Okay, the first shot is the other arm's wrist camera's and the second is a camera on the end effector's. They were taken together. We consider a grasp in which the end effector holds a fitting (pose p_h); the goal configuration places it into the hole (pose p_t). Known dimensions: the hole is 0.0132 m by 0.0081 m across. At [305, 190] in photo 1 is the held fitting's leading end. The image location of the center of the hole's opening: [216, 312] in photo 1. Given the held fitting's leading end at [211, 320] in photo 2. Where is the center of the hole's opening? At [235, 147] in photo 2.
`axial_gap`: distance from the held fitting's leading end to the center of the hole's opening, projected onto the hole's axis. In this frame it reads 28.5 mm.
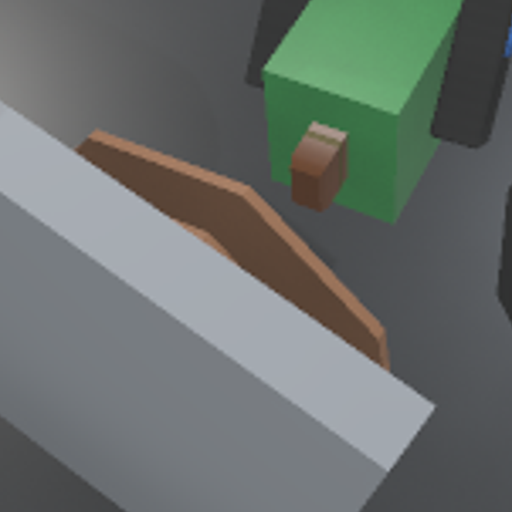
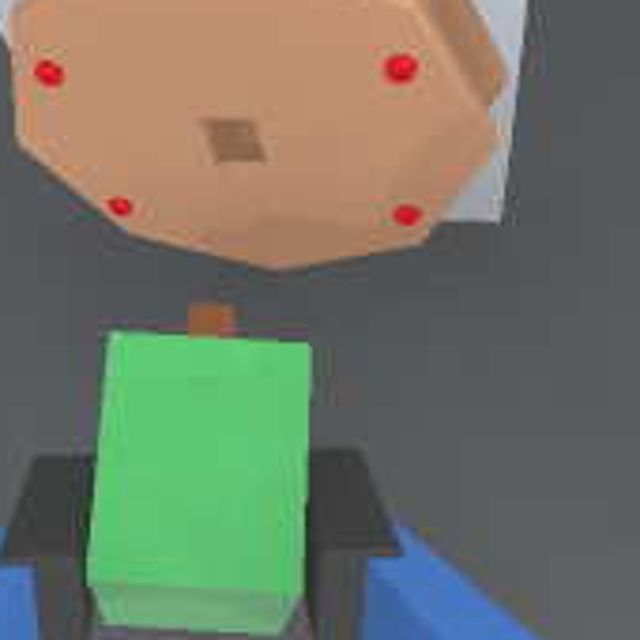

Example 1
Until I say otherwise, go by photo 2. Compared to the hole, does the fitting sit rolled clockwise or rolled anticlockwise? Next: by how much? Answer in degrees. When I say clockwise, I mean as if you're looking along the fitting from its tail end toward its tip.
clockwise, 14°
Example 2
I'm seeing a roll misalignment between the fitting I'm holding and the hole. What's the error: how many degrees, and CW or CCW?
14° CW
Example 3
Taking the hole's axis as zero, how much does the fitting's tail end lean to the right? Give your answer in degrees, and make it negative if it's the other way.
7
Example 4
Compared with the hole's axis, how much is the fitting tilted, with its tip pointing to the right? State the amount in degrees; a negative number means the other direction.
-7
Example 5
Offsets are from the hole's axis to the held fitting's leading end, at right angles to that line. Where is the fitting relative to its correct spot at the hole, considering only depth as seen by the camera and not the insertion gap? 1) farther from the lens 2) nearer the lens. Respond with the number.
2
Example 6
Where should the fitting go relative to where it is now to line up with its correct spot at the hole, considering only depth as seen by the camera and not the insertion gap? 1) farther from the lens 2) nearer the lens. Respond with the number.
1
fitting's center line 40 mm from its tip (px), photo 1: [398, 40]
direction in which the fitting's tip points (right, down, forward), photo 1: [-0.51, 0.75, -0.43]
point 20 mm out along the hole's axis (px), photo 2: [211, 269]
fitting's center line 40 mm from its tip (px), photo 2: [193, 599]
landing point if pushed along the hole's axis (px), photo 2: [246, 143]
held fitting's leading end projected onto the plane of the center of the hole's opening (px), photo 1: [207, 302]
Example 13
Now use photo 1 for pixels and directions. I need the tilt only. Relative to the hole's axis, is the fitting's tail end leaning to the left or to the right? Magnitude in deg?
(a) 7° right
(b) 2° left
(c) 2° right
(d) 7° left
d
